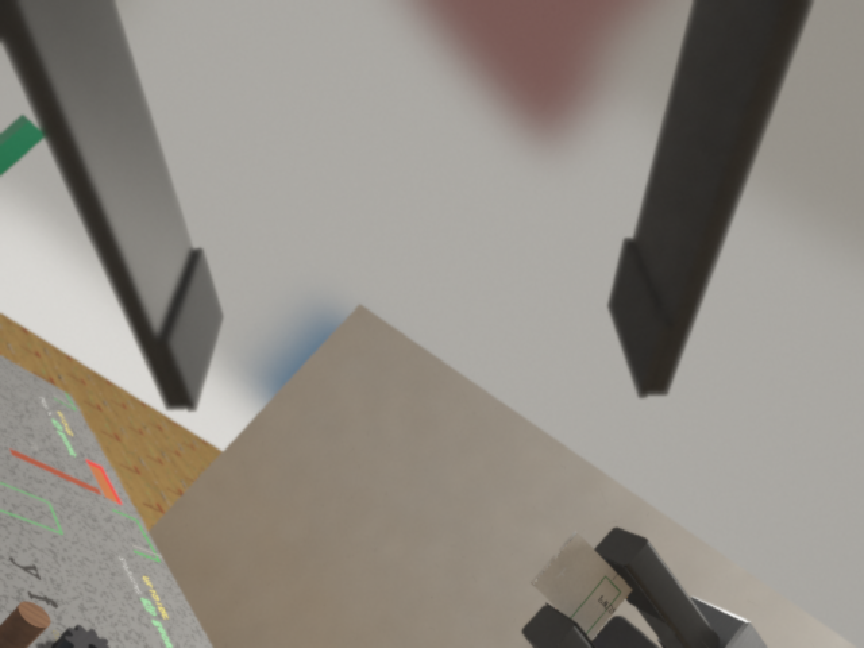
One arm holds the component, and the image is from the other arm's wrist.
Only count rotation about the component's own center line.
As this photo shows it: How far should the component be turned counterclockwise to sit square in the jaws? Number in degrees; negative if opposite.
7

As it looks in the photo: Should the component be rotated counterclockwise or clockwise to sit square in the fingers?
Counterclockwise
